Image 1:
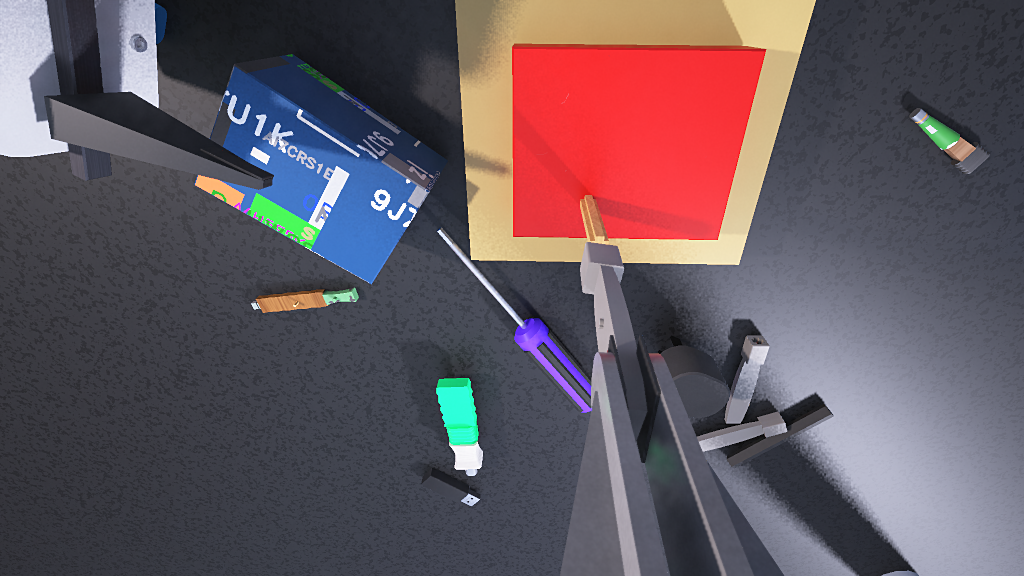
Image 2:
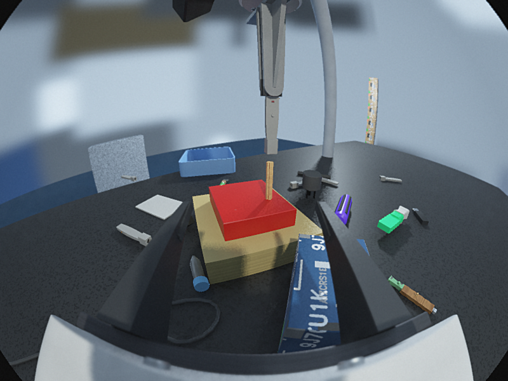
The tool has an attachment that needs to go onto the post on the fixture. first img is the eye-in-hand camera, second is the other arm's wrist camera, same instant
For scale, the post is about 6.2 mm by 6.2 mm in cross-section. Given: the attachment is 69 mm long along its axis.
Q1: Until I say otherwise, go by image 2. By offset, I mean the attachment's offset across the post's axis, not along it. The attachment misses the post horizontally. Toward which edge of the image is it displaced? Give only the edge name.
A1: right
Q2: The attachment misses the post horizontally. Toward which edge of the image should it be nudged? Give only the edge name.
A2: left
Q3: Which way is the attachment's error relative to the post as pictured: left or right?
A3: Right
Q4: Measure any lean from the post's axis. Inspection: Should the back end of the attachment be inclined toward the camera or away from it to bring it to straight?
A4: The back end should be inclined 2° away from the camera.
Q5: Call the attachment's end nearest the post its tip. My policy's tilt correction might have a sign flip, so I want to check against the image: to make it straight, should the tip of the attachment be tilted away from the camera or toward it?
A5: The tip should be tilted toward the camera.
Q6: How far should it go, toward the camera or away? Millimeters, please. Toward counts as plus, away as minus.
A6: -1 mm
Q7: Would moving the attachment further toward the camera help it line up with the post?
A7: No
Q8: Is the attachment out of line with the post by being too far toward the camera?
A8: Yes
